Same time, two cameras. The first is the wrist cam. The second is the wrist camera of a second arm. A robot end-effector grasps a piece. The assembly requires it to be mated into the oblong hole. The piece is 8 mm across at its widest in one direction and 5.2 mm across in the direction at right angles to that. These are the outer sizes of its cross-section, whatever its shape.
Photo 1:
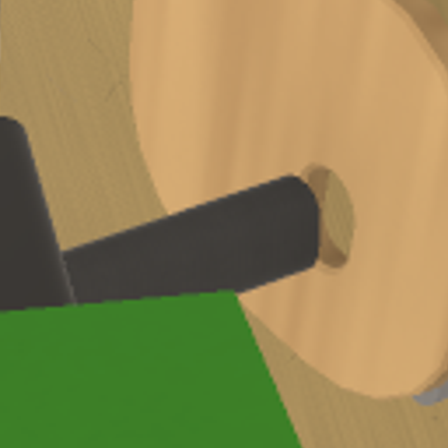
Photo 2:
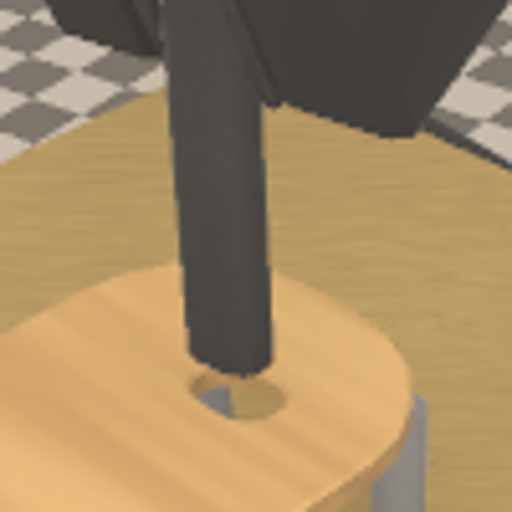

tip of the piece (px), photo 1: [300, 221]
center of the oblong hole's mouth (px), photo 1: [323, 219]
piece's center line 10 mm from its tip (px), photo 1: [193, 258]
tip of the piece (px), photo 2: [230, 355]
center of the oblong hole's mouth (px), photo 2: [237, 389]
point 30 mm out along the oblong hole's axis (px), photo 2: [218, 78]
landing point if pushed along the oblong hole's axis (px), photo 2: [232, 381]
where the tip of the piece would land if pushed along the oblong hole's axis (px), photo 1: [329, 211]
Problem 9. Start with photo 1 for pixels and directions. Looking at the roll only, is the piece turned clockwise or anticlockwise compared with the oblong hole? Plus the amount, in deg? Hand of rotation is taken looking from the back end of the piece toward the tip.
9° anticlockwise
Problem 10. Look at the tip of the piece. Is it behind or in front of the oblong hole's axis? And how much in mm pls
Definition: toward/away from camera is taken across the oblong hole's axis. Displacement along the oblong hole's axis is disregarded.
1.1 mm in front
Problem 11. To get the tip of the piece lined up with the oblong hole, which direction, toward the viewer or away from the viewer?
away
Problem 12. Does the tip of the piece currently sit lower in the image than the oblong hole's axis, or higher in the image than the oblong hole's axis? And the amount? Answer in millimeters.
0.5 mm higher
